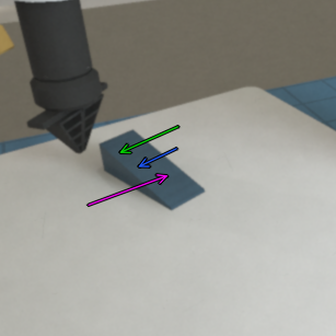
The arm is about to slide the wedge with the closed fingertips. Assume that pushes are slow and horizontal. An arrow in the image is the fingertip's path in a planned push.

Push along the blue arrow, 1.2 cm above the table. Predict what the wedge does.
It slides along with almost no turn.
